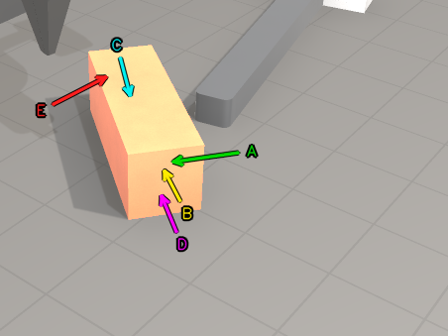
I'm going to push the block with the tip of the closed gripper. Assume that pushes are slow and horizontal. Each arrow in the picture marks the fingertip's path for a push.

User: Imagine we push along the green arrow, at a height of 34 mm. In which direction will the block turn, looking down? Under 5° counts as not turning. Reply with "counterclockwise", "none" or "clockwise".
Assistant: clockwise

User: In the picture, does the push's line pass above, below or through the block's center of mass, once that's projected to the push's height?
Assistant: Below it

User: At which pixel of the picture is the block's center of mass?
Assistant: (140, 125)

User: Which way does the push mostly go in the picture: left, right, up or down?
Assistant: left

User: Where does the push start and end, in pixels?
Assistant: From (238, 152) to (173, 161)
